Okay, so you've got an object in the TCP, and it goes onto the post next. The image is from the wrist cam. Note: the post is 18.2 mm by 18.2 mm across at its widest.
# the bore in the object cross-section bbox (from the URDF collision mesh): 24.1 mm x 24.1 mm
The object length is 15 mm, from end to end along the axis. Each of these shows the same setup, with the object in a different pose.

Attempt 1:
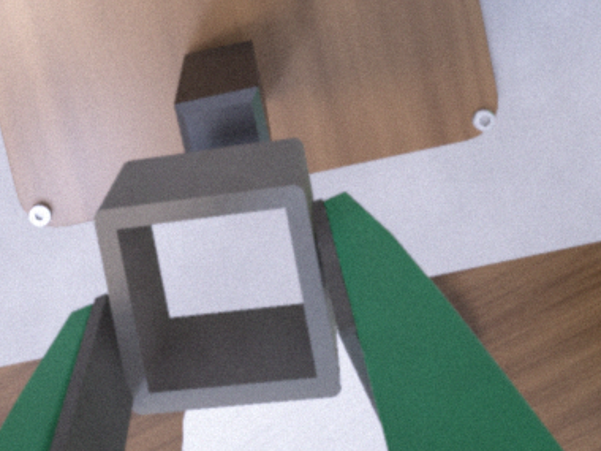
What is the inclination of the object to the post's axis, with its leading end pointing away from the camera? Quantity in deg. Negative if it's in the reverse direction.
1

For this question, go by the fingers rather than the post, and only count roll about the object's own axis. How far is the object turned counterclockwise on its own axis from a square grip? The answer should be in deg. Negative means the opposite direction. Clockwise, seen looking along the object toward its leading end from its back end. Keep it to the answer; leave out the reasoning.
-14

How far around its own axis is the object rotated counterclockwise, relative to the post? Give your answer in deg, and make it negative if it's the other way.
-2

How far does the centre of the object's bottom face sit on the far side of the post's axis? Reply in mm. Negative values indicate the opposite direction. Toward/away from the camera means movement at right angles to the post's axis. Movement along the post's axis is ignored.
2.4

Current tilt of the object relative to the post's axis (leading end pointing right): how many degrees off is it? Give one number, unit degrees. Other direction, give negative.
6

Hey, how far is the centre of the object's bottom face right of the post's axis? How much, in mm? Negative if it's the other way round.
0.6

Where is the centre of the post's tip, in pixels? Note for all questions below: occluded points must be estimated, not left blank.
[225, 141]

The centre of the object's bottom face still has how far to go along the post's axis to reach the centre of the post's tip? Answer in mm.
29.4 mm

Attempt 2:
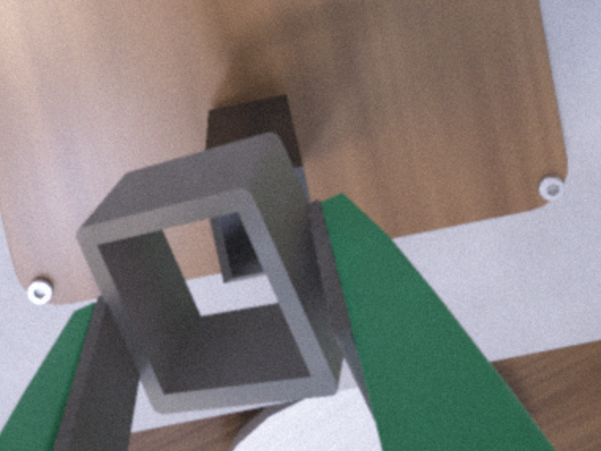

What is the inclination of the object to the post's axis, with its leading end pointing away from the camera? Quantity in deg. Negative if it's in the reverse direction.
-4

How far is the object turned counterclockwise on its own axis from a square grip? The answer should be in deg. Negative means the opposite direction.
-1

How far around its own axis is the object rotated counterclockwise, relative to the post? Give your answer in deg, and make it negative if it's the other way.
13

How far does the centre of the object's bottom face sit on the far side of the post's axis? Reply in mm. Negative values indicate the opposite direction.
-4.0

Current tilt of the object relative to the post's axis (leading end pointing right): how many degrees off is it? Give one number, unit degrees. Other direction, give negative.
19

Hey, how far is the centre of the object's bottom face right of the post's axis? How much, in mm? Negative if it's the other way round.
-5.2

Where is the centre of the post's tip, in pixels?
[263, 232]

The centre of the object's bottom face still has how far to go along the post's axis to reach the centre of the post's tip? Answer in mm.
7.2 mm

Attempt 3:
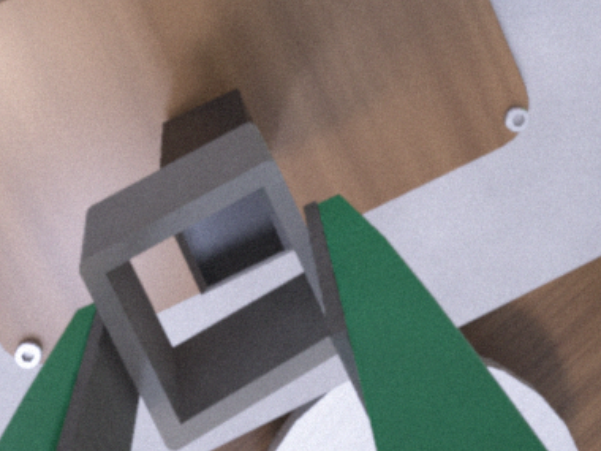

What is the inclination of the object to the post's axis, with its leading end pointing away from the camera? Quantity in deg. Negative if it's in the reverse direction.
1

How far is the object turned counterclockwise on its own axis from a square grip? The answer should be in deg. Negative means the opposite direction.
0

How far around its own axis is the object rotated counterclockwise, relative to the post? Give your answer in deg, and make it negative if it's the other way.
1

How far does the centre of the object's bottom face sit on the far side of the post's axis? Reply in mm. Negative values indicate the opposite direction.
0.2

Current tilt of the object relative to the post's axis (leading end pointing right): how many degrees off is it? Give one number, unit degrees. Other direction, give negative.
-5

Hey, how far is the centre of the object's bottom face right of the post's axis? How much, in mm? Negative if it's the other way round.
-3.6

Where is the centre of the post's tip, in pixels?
[229, 231]

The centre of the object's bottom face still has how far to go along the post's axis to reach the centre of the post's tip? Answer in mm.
2.4 mm

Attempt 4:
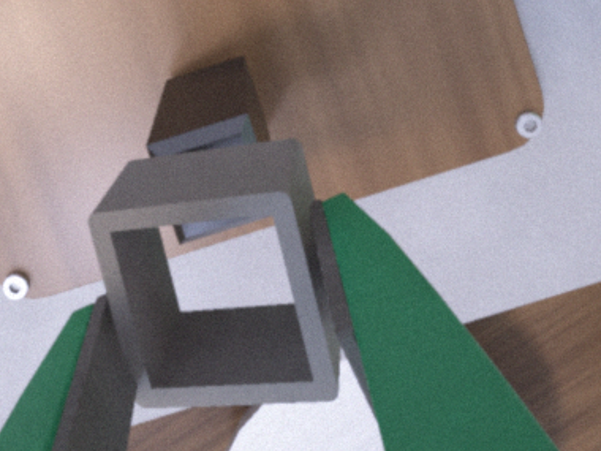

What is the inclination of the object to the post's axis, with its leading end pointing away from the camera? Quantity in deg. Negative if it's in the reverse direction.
-4

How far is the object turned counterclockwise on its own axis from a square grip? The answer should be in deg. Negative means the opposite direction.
-11

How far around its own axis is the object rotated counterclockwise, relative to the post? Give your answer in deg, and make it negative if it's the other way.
-4

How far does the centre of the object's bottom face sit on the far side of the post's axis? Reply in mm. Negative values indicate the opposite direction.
6.6

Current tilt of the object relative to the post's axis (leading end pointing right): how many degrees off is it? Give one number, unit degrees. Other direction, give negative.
12

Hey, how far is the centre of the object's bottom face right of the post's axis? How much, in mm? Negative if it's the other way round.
3.4

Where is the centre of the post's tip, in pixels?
[212, 185]

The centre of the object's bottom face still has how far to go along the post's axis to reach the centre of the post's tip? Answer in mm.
3.4 mm

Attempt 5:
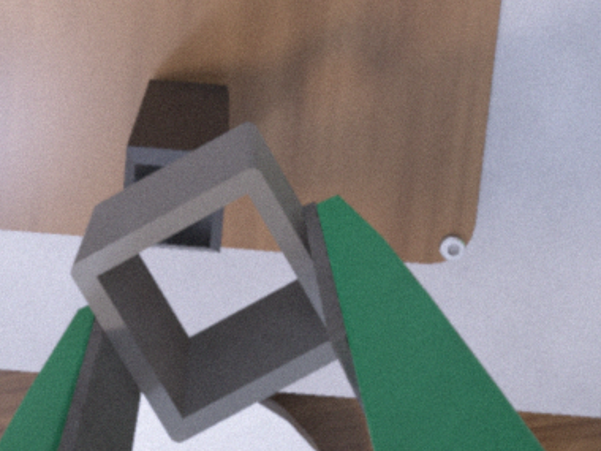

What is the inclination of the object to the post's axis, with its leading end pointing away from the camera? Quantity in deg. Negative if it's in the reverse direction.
0

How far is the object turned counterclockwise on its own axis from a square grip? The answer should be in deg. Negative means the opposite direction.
5

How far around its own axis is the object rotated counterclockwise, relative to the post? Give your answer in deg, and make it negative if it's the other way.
34

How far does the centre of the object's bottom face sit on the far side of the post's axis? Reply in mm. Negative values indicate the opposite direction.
0.5

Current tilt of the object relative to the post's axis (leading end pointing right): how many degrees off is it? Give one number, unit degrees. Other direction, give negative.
0

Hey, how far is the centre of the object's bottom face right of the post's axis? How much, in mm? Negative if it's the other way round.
7.9

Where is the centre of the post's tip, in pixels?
[172, 206]

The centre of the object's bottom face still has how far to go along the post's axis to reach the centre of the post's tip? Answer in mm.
7.9 mm

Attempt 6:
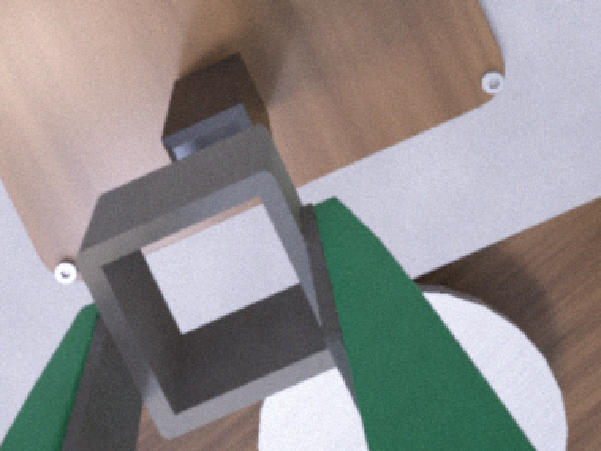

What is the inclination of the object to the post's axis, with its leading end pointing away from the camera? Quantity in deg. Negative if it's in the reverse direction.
0

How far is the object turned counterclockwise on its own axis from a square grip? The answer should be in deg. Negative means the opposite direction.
0

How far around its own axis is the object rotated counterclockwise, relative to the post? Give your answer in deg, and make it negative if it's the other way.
0

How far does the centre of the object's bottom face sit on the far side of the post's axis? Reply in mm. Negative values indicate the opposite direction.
0.0

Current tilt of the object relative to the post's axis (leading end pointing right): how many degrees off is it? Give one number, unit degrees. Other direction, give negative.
0

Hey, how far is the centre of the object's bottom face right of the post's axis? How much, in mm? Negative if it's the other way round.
0.0

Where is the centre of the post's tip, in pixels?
[220, 165]

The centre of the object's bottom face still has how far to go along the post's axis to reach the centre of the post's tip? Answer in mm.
24.3 mm

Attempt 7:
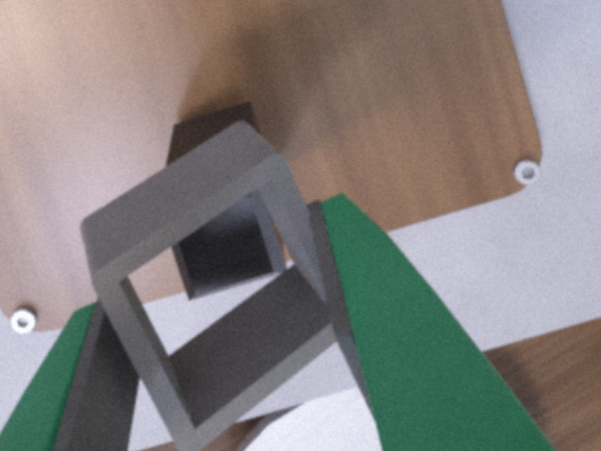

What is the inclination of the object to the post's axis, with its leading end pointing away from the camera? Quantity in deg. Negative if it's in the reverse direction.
6

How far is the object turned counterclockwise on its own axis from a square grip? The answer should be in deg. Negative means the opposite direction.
-1

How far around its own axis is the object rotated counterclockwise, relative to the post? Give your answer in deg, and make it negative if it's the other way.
8

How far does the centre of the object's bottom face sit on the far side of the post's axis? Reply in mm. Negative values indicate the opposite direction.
-3.9

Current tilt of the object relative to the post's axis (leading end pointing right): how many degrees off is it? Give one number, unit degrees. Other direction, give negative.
-19

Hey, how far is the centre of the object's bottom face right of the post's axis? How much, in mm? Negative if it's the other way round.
-3.3

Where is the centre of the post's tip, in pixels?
[222, 246]

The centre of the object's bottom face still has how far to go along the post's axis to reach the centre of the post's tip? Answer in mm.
6.3 mm

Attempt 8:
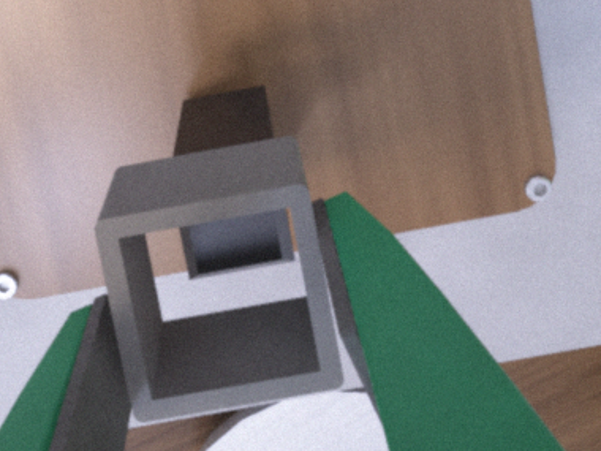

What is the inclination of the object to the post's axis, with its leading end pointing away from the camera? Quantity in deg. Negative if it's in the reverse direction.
0

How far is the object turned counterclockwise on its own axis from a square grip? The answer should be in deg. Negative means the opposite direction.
-14

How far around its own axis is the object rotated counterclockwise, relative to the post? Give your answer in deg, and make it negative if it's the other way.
0

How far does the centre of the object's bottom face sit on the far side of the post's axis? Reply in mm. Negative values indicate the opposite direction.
1.1

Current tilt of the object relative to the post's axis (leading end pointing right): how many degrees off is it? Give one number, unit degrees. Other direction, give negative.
0

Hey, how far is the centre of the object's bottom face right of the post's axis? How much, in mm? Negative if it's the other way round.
-1.8

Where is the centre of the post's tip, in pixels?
[232, 226]

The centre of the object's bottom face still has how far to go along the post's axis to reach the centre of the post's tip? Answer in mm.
1.5 mm
